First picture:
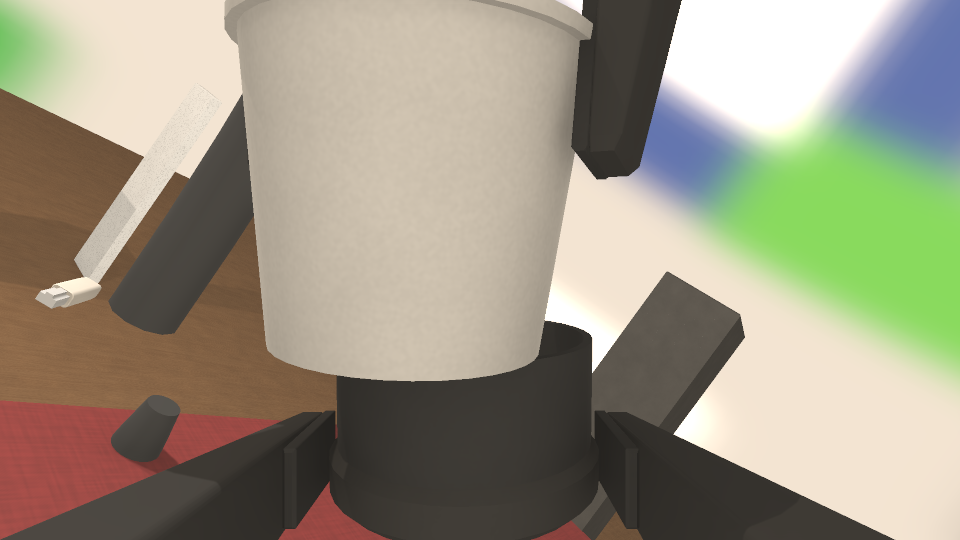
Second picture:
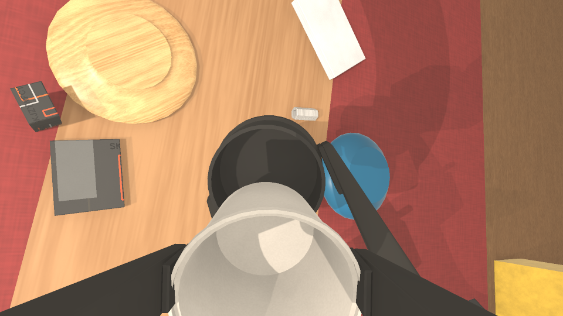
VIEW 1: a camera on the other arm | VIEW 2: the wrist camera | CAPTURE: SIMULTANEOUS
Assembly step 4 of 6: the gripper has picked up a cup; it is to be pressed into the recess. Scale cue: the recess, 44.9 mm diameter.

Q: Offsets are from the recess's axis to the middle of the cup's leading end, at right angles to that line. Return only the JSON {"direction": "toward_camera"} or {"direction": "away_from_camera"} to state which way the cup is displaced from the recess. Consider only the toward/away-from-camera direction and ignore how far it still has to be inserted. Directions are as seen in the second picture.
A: {"direction": "away_from_camera"}
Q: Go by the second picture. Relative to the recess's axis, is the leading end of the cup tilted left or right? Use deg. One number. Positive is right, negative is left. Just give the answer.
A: -3.8
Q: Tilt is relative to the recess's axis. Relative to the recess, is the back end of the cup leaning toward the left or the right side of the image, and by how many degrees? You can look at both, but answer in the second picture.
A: Toward the right side, 3.8 degrees
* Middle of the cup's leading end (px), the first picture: (406, 341)
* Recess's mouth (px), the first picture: (464, 334)
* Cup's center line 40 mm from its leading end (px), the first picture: (419, 83)
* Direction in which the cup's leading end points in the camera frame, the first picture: [-0.06, 0.99, 0.10]
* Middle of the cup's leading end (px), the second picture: (265, 230)
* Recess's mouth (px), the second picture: (266, 183)
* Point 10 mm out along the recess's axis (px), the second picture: (265, 191)
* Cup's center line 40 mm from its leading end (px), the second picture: (267, 290)
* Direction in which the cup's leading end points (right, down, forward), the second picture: [-0.06, -0.21, 0.98]
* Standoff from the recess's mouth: 2 mm
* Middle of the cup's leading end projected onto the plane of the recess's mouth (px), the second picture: (265, 228)
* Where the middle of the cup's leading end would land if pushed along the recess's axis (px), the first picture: (407, 354)
